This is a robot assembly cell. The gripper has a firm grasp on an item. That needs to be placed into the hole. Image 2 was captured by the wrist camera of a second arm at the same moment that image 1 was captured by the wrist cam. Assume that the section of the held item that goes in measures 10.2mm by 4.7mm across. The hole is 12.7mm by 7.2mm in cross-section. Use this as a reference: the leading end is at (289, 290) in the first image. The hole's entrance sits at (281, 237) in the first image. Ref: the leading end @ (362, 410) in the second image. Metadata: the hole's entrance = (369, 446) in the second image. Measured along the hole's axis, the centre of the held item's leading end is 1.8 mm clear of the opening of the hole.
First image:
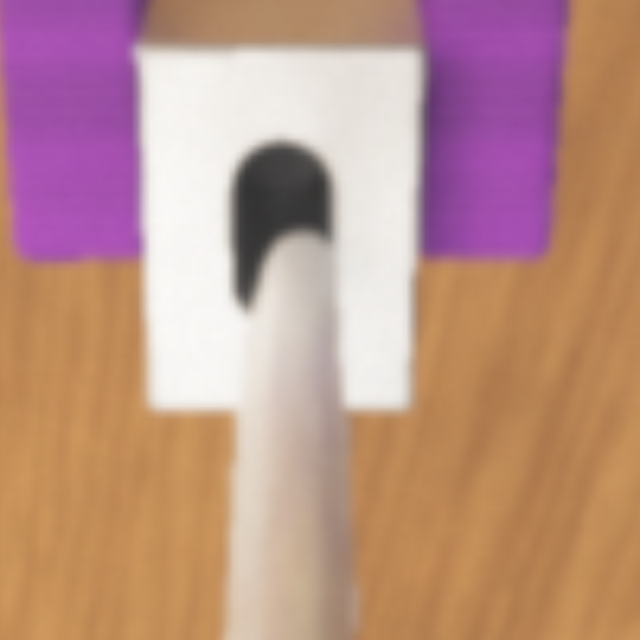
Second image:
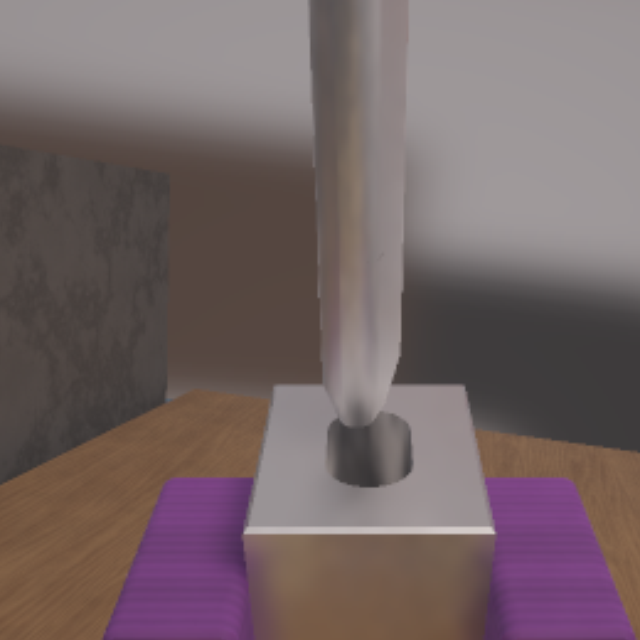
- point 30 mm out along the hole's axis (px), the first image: (279, 396)
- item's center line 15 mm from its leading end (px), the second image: (361, 231)
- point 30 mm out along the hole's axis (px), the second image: (369, 26)
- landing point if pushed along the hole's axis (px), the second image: (363, 428)
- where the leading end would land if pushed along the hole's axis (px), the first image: (289, 282)
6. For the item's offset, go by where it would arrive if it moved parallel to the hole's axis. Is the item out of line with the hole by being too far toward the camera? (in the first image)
No
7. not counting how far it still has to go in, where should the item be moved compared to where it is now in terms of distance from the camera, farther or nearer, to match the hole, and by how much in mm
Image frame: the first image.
nearer, 3 mm
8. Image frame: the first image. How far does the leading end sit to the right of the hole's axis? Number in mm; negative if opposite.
1
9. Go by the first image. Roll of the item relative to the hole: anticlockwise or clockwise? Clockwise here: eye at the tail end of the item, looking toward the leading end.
clockwise
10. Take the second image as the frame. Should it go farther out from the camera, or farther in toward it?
Farther in toward the camera, 3 mm.
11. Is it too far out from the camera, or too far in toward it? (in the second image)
Too far out from the camera, 3 mm.
